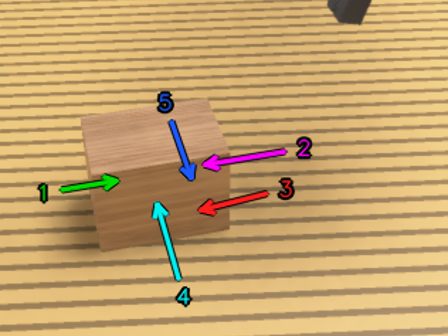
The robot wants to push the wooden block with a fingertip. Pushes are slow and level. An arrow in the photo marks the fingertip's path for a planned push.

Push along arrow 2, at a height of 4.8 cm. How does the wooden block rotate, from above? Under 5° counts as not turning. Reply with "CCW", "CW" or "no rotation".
CW
